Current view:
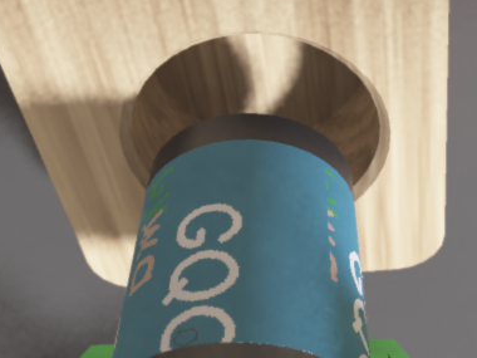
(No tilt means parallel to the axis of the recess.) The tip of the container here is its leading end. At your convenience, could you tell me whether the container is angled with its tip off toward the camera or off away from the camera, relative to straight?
Toward

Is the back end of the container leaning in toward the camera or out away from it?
away

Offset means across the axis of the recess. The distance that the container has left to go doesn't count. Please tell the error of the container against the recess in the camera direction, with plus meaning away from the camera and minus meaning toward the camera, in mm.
+10.3 mm

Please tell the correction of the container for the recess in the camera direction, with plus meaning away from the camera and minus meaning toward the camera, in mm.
-10.3 mm

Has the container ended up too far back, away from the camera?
Yes
